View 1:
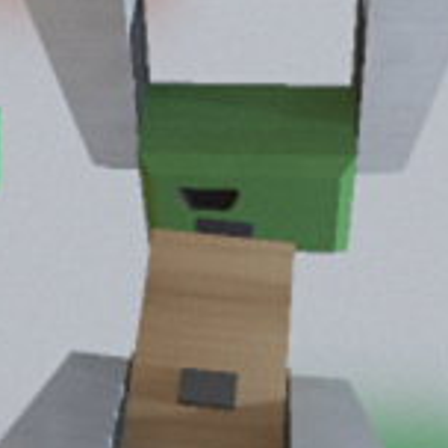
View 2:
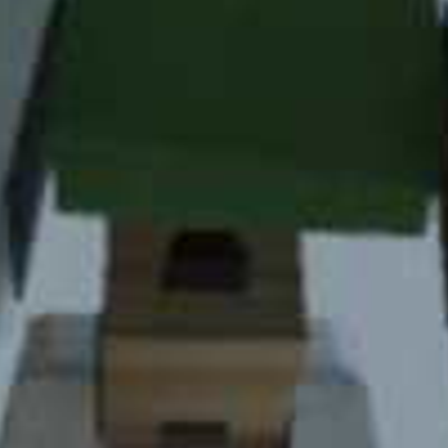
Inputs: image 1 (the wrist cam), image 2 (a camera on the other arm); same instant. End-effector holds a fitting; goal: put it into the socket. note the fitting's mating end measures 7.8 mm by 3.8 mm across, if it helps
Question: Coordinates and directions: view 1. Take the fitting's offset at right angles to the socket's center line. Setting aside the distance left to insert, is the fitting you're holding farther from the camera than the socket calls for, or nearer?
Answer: Nearer
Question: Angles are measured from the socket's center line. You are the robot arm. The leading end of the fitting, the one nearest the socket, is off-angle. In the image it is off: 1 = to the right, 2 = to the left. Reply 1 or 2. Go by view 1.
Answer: 1
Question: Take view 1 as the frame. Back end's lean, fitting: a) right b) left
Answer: b
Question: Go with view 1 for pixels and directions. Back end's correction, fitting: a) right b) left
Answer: a
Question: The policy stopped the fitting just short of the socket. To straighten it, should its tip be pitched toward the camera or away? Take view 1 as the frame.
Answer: Its tip should be pitched away from the camera.
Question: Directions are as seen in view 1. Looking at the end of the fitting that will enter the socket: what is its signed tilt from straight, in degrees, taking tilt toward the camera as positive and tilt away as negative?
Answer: 8°
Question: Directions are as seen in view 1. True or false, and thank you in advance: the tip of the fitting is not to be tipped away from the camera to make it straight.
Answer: False
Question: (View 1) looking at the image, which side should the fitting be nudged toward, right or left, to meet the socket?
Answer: left
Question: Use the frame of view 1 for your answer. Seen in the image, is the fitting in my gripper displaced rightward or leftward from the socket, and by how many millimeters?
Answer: Rightward, 2.4 mm
